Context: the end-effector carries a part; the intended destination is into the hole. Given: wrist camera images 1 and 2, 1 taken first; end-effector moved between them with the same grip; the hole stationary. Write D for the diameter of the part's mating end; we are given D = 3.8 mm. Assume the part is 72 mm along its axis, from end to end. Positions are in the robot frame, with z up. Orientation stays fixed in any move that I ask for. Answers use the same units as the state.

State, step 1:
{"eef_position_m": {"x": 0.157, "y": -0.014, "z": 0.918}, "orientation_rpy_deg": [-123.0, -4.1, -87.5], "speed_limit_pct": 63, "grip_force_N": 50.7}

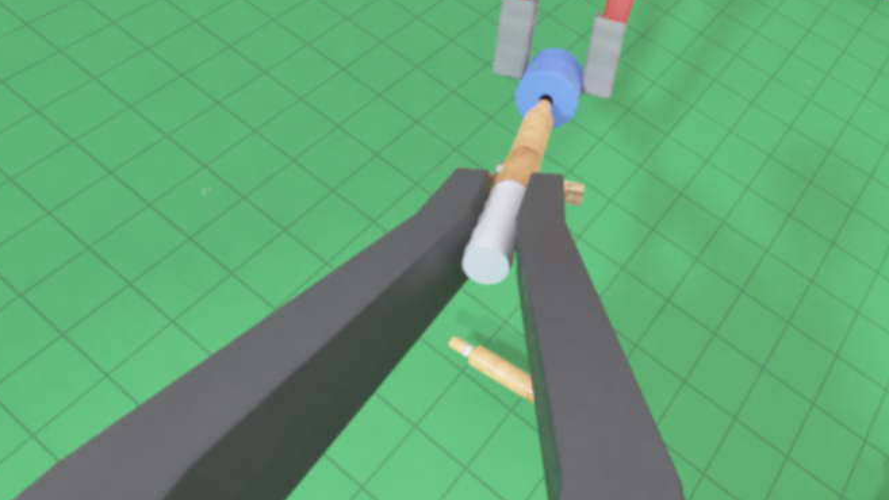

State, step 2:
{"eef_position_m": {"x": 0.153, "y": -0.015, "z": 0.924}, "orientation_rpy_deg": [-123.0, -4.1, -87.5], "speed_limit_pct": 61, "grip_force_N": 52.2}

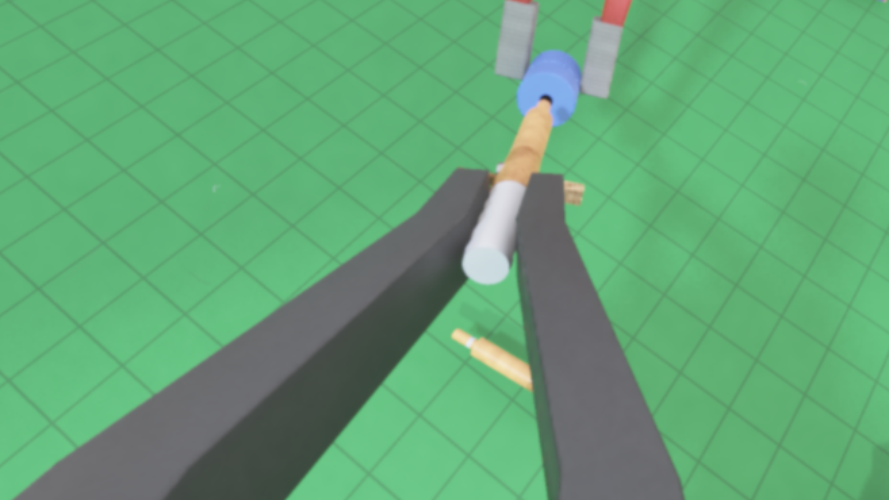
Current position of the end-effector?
{"x": 0.153, "y": -0.015, "z": 0.924}
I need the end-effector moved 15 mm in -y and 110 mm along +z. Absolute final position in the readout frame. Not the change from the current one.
{"x": 0.153, "y": -0.030, "z": 1.034}
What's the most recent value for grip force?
52.2 N
